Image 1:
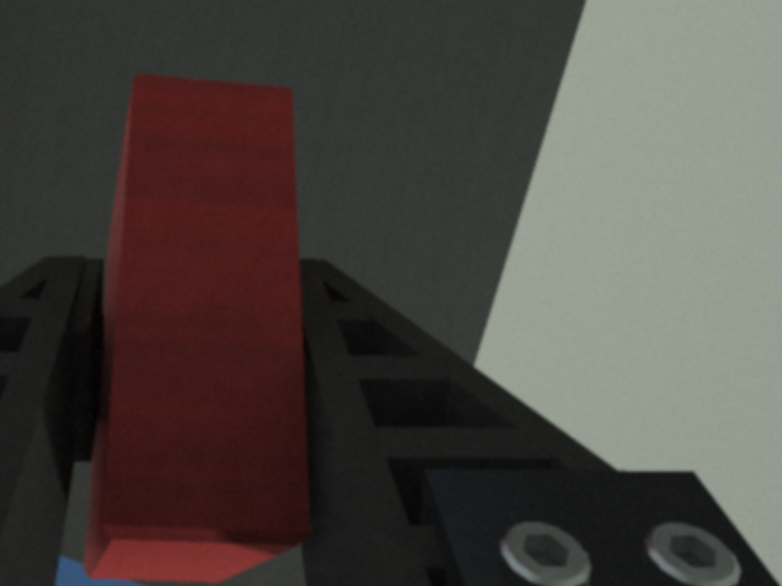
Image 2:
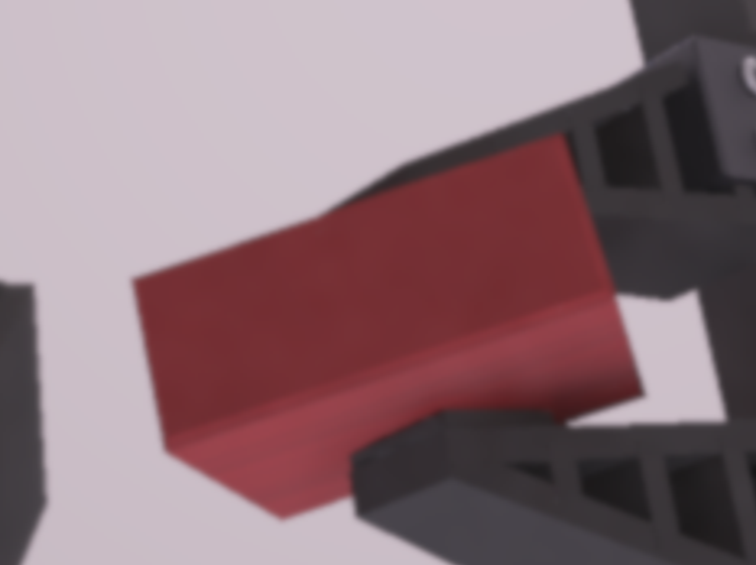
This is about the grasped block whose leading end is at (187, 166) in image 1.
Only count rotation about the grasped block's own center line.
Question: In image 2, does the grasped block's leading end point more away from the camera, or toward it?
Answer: toward
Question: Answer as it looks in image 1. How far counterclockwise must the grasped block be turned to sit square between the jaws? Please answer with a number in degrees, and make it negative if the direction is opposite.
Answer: 7
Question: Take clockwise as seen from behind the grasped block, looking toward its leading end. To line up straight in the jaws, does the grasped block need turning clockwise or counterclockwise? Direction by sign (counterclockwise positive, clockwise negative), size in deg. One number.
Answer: 7
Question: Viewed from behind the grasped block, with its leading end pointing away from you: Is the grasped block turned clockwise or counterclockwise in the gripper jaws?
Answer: clockwise
